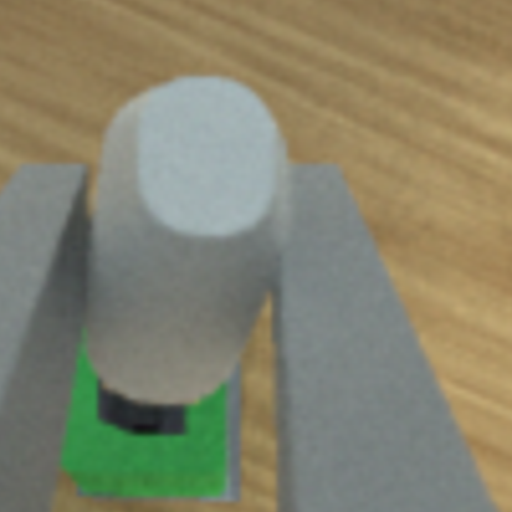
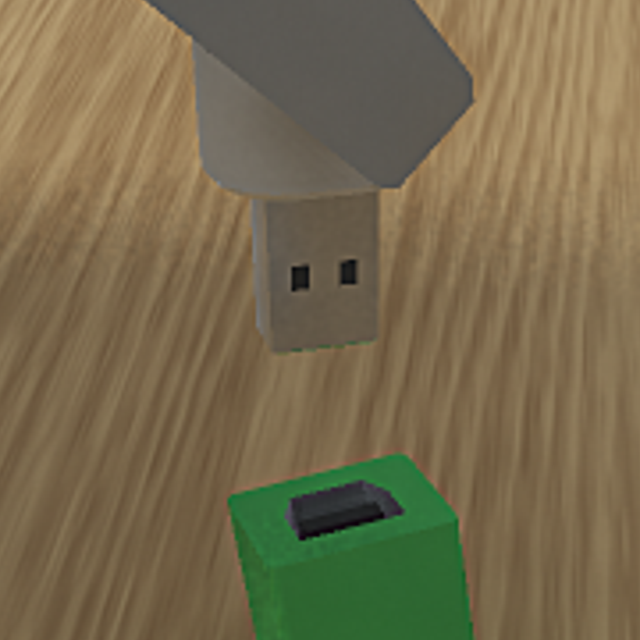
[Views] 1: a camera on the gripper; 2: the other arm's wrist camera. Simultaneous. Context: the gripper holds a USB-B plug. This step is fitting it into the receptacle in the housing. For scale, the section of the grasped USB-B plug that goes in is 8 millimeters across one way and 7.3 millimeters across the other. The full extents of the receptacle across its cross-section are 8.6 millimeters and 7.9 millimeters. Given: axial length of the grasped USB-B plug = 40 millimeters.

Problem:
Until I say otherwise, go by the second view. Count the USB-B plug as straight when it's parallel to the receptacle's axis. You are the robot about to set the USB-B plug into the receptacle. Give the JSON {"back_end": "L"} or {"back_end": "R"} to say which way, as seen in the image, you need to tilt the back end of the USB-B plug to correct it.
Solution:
{"back_end": "L"}

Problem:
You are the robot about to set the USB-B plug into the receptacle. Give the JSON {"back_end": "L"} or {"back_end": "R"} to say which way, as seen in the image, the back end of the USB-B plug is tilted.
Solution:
{"back_end": "R"}

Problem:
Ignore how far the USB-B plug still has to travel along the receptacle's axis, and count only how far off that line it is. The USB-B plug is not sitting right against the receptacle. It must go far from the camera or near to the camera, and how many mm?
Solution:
Far from the camera, by 1.4 mm.
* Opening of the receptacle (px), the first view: (142, 387)
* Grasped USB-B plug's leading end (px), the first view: (149, 355)
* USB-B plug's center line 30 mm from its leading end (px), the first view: (188, 218)
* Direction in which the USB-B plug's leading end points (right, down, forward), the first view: [-0.11, 0.43, 0.90]
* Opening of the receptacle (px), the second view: (339, 507)
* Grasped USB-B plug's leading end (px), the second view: (312, 327)
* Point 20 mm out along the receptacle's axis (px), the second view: (295, 259)
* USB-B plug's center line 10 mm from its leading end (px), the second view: (308, 195)
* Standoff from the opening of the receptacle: 15.2 mm
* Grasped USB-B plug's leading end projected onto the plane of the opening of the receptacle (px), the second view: (344, 514)
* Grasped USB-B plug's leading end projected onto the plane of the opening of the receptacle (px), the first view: (158, 387)

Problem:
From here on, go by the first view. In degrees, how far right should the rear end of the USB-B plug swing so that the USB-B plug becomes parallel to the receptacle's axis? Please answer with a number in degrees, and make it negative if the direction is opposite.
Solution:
-8

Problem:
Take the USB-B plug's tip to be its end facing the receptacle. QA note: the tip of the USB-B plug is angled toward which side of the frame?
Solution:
Left
